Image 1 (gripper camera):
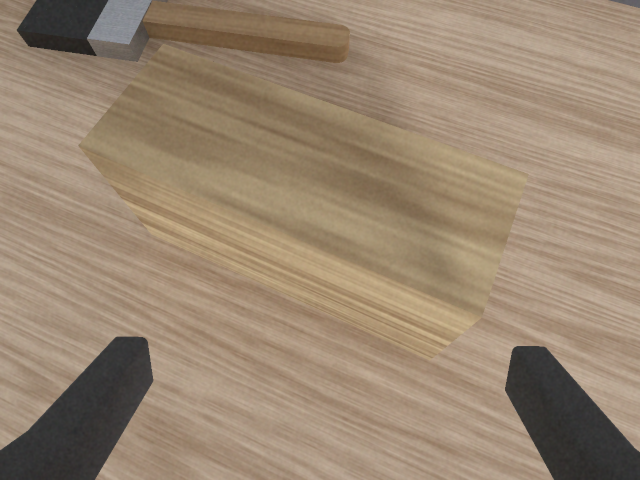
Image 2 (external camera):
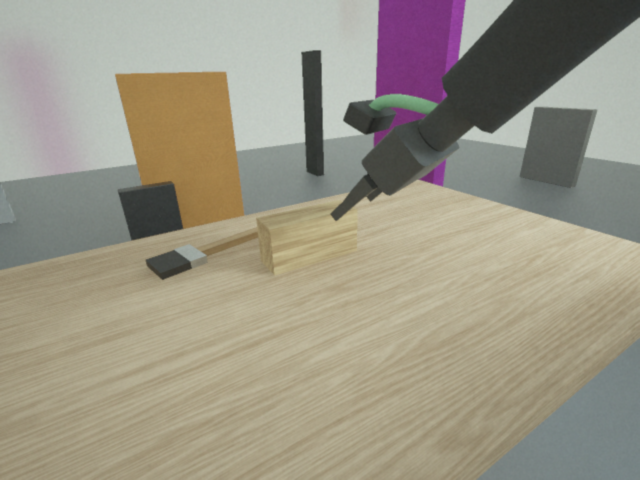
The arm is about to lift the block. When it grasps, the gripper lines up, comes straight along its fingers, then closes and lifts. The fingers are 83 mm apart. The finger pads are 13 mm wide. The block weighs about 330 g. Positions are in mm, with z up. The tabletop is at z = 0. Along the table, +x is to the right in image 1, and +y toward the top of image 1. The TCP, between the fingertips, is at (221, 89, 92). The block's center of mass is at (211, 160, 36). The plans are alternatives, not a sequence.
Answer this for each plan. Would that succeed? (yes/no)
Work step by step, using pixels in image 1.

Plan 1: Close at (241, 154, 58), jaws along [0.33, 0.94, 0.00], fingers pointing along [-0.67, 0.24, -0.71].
Open fingertips: (345, 300) and (411, 110)
Their height above the table: 58 mm
Way in: clear.
The fingers overlap it by 26 mm from their tips.
Width at the pads: 53 mm
Once gripped, the pads press on it head-on.
Weight: about 330 g
Center of mass: (303, 209)
The pads can hold that.
Answer: yes

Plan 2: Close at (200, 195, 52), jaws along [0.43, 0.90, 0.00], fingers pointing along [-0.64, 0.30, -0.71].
Open fingertips: (225, 195) and (319, 48)
Their height above the table: 52 mm
Way in: a finger hits the block at (287, 200).
Answer: no

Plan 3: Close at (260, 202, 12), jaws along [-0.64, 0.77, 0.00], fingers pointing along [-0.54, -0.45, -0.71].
Open fingertips: (350, 109) and (468, 215)
Their height above the table: 12 mm
Way in: clear.
Between the pads: nothing. They close 16 mm short of it.
Answer: no

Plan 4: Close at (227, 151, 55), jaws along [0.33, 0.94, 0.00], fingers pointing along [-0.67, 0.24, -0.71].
Open fingertips: (303, 313) and (375, 122)
Their height above the table: 55 mm
Way in: clear.
The fingers overlap it by 31 mm from their tips.
Width at the pads: 55 mm
Once gripped, the pads press on it about 5° from head-on.
Weight: about 330 g
Center of mass: (303, 209)
The pads can hold that.
Answer: yes

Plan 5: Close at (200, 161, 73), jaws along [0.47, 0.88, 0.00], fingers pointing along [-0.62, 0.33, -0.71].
Open fingertips: (193, 256) and (321, 73)
Their height above the table: 73 mm
Way in: clear.
The fingers overlap it by 4 mm from their tips.
Width at the pads: 53 mm
Once gripped, the pads press on it head-on.
Weight: about 330 g
Center of mass: (303, 209)
The pads can hold that.
Answer: yes
